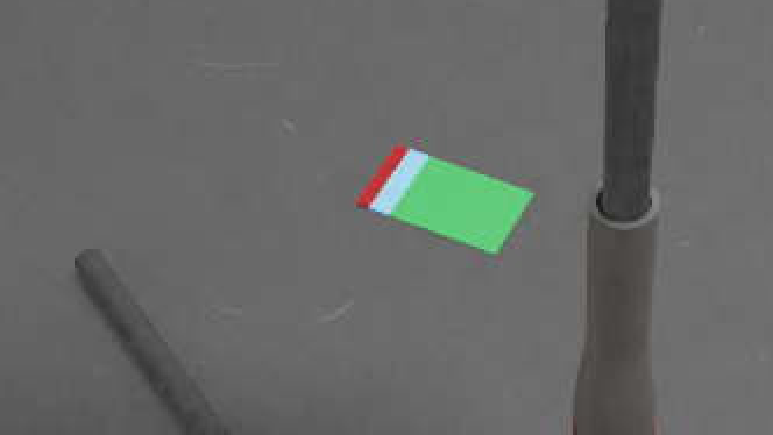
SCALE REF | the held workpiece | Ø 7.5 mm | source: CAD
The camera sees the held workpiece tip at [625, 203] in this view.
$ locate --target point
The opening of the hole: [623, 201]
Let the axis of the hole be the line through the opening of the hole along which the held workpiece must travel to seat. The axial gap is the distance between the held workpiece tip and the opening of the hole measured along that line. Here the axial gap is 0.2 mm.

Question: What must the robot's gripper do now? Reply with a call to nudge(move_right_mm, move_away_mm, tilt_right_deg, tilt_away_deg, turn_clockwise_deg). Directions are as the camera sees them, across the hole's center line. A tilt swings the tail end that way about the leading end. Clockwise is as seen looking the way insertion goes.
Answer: nudge(-0.3, 0.5, 0, 0, 0)
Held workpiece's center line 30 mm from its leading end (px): [632, 48]
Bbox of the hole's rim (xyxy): [596, 180, 651, 222]
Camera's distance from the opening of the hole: 23.5 cm
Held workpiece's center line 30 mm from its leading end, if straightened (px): [632, 48]
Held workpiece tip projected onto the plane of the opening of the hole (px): [625, 203]
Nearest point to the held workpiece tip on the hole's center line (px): [623, 200]
